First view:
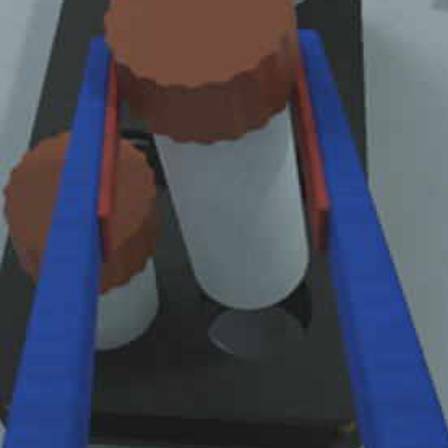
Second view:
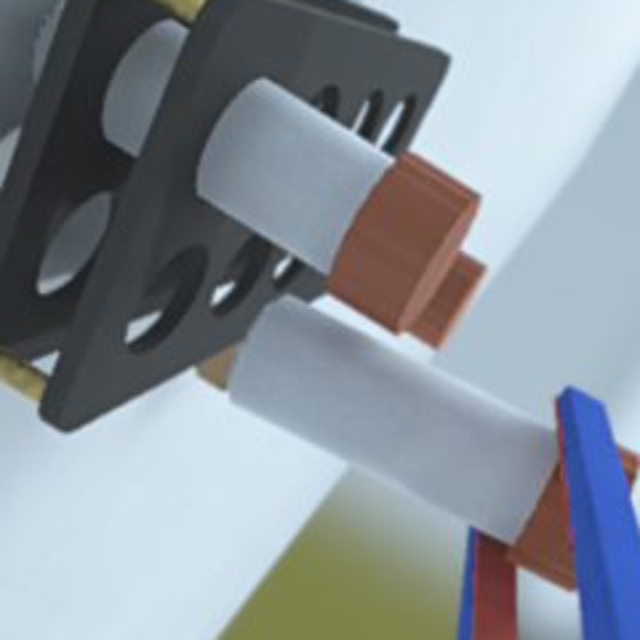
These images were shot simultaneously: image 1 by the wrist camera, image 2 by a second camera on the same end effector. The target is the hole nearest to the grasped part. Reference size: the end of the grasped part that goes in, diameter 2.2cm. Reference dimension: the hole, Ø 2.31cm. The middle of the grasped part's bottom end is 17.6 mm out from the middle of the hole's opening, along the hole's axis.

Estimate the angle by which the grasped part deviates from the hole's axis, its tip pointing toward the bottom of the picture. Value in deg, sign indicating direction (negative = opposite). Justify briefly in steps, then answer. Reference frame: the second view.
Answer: Tip at [258, 348]
50 mm back along its center line: [508, 474]
If it were straight, that would be at [496, 493]
The difference has a component of 22.3 px toward the top of the picture
At about 5.58 px/mm, that's 22.3 / 5.58 = 4.0 mm
Its tail end leans asin(4.0 / 50) = 5° that way, so its tip points toward the bottom of the picture
Final answer: +5

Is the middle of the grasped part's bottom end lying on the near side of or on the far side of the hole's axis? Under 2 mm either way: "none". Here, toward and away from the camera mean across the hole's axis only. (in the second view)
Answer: none

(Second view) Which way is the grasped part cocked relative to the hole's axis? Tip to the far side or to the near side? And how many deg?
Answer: far side, 3°
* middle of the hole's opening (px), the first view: [255, 304]
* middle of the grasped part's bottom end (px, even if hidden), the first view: [250, 258]
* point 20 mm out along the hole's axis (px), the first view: [254, 253]
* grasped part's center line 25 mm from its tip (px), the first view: [234, 185]
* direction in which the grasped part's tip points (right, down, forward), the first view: [0.15, 0.68, 0.71]
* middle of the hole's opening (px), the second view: [169, 300]
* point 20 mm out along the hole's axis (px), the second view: [267, 359]
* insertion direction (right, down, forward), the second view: [-0.85, -0.52, -0.05]
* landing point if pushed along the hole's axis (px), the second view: [172, 295]
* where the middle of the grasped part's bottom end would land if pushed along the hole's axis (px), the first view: [251, 302]

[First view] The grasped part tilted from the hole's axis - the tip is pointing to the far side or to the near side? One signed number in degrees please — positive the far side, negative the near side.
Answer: 0

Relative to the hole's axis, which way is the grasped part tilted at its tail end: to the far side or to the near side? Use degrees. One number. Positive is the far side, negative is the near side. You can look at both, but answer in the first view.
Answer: 0
